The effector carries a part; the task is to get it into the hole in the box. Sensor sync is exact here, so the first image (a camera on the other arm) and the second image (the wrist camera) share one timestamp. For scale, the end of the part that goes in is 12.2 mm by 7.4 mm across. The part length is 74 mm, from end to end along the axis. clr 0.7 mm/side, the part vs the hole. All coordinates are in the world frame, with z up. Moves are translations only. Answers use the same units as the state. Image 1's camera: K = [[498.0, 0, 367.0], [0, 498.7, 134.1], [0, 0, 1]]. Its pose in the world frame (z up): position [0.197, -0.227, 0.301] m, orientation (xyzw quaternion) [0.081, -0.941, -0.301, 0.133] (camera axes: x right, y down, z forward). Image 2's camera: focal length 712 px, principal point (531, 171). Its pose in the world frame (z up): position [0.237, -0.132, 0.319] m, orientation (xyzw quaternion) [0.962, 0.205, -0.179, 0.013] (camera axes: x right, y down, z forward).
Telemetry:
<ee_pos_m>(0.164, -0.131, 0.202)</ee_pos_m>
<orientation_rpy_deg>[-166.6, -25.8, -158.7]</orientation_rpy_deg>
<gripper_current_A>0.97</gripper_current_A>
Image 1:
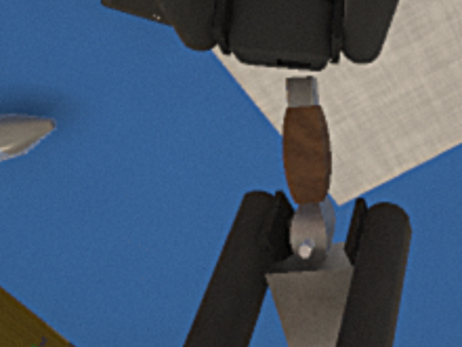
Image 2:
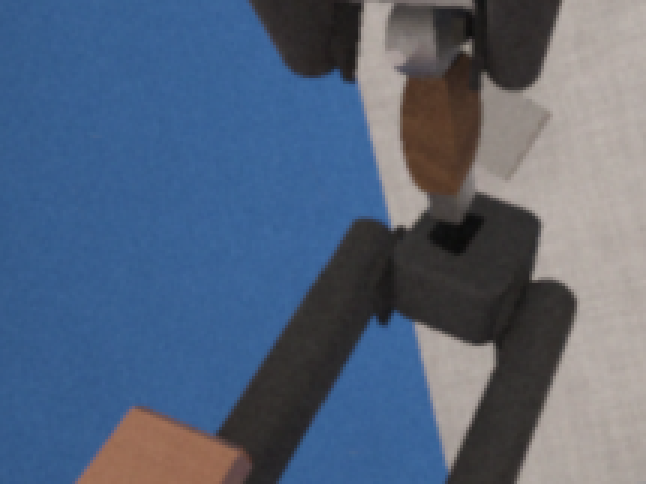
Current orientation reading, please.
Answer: [-166.6, -25.8, -158.7]
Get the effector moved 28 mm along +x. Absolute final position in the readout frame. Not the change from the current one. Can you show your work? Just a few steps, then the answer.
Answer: Now at (0.164, -0.131, 0.202)
Move by (0.028, 0.000, 0.000)
x: 0.164 + 0.028 = 0.192
y: -0.131 + 0.000 = -0.131
z: 0.202 + 0.000 = 0.202
Answer: (0.192, -0.131, 0.202)
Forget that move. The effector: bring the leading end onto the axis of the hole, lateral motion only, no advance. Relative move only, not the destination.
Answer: (0.003, -0.001, 0.002)
